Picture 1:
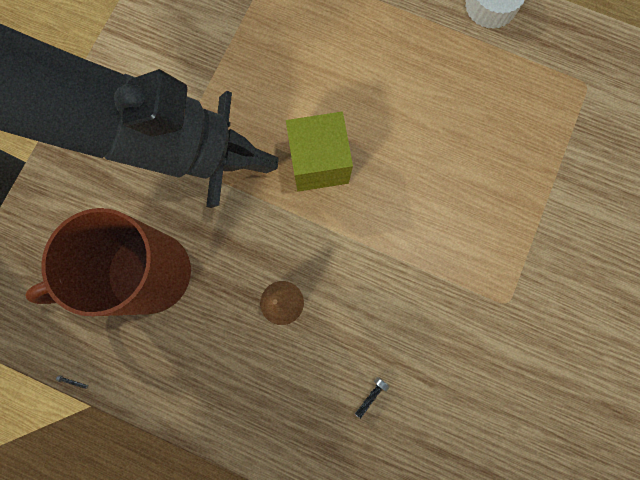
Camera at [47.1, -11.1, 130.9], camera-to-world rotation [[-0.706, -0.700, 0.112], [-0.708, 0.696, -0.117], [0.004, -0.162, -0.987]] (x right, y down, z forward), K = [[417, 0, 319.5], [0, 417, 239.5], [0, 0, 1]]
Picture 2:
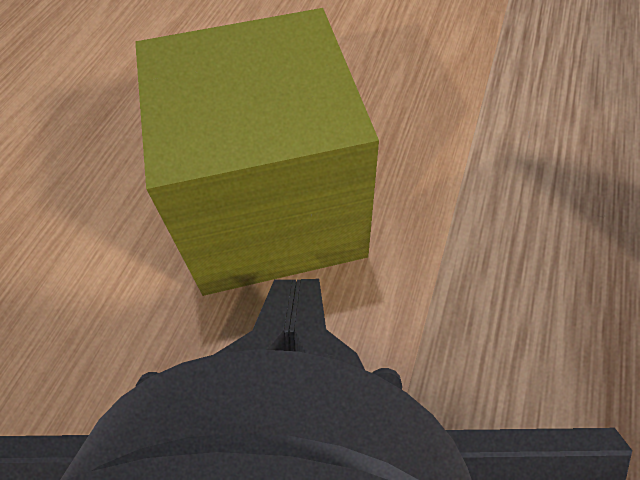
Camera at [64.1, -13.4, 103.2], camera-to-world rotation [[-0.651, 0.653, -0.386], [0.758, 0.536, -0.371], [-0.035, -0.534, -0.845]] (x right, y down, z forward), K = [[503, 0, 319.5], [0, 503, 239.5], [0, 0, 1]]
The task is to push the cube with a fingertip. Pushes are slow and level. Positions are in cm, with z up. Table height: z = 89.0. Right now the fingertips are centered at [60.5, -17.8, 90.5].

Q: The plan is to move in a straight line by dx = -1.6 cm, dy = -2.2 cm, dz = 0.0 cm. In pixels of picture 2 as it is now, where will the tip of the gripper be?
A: [279, 232]

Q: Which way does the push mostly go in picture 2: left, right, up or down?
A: up

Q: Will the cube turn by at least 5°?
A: No
